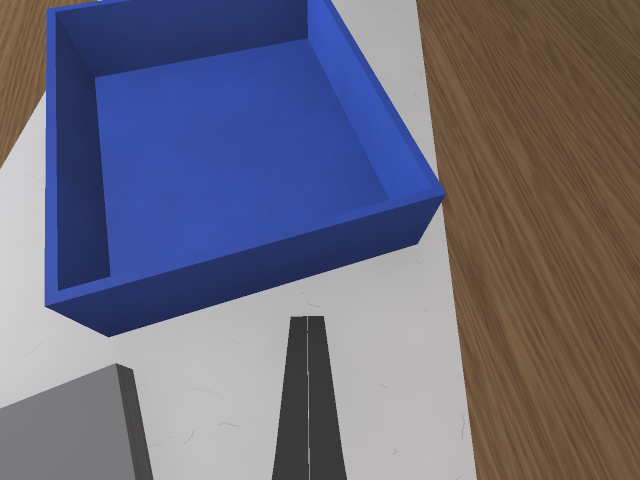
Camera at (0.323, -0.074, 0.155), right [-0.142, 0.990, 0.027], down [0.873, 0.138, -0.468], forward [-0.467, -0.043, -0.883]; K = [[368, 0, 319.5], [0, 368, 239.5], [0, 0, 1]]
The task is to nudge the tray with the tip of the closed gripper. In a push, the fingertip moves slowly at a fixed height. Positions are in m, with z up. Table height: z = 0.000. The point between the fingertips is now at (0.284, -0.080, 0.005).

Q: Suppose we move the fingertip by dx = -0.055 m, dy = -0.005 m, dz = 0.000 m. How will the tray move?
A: It slides, and turns counterclockwise by about 10° (seen from above).
